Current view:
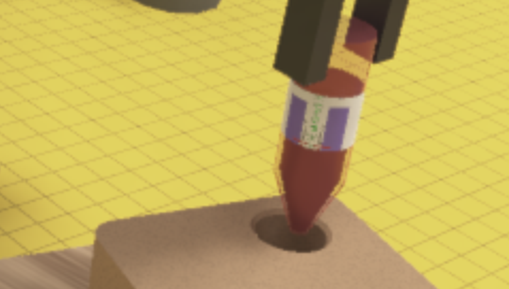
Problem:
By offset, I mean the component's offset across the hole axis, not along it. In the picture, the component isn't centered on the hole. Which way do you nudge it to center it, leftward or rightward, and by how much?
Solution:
Leftward, 2.3 mm
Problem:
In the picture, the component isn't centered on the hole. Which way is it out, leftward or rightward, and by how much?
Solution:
Rightward, 2.3 mm
